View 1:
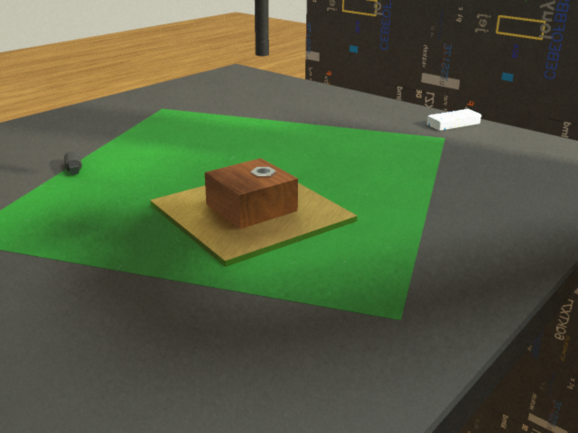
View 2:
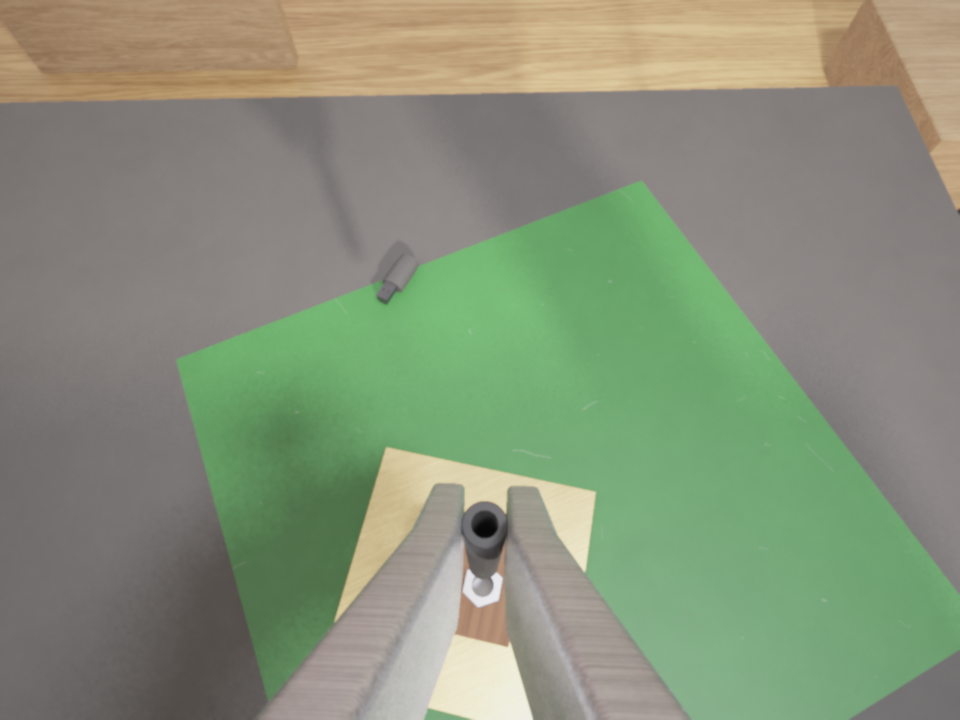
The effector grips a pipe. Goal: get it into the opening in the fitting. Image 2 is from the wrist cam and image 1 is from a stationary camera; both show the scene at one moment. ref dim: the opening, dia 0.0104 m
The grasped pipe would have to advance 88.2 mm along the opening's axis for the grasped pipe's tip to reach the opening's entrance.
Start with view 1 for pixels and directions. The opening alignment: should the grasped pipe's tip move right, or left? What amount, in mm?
0.0 mm

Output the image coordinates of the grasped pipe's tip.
[262, 54]

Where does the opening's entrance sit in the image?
[263, 170]

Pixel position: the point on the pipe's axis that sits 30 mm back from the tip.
[261, 10]

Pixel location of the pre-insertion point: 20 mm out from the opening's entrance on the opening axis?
[263, 146]

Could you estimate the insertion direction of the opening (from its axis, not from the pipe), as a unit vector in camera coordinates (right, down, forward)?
[-0.01, 0.89, 0.45]

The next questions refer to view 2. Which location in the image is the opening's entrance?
[482, 585]

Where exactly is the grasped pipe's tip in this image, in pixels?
[483, 563]

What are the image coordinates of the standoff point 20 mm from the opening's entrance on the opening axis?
[482, 581]

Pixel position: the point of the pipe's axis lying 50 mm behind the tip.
[484, 540]

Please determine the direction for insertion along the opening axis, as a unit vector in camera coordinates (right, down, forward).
[0.00, 0.43, 0.90]

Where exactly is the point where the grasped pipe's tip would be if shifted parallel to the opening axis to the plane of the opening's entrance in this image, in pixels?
[482, 584]

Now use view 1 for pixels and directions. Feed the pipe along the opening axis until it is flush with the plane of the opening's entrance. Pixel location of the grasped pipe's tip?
[263, 170]
